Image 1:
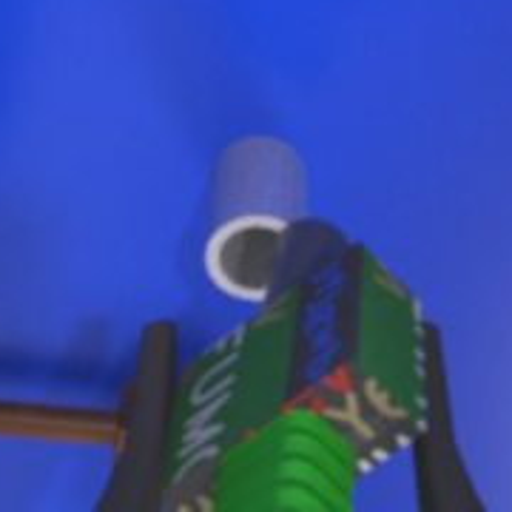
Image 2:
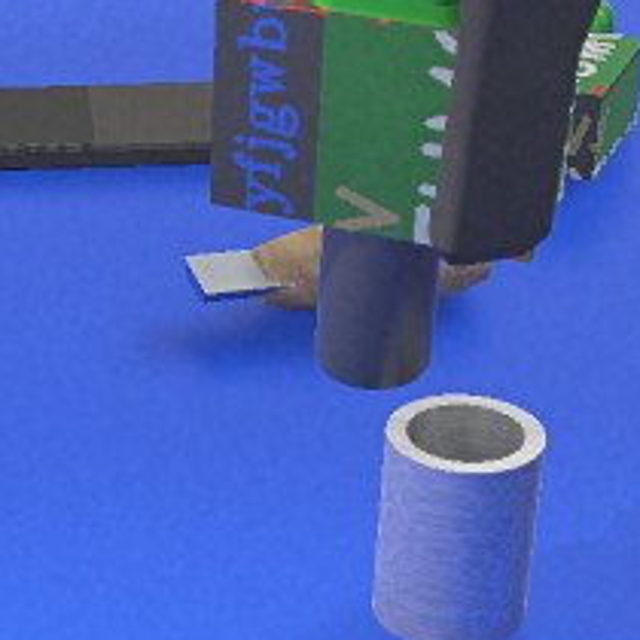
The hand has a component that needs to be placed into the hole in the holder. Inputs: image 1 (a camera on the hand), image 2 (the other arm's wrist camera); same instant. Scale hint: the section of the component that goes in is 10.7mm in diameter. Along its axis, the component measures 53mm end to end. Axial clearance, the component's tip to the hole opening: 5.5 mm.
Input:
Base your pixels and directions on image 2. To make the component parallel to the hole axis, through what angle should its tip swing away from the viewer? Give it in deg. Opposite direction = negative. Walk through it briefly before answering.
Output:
If it were straight, the component would be seen about 62° from end-on
It's seen about 55° from end-on
Its rear end leans 62 - 55 = 7° toward the viewer, so its tip points away from the viewer
So: -7
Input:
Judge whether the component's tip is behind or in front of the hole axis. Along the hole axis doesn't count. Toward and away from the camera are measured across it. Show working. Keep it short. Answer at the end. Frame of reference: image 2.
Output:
Image 2: tip at (372, 358), hole at (465, 432)
Image 1: tip at (312, 250), hole at (256, 258)
Let g be the gap along the axis, d the offset away from image 2's camera, and s the offset to the right in image 2
s ≈ -9.0 mm
In image 2 it looks 6.2 mm out along the axis: 0.87 g + 0.49 d + 0.01 s = 6.2
In image 1 it looks 7.5 mm across the axis (right is positive): 0.84 d - 0.54 s = 7.5
Solving: g = 5.5 mm, d = 3.1 mm
So: behind
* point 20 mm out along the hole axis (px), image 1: (254, 364)
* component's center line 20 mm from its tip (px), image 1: (299, 351)
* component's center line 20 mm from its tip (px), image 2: (387, 172)
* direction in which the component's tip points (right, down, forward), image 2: [0.06, 0.77, 0.64]
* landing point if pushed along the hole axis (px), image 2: (368, 409)
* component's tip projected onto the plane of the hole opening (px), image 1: (311, 224)
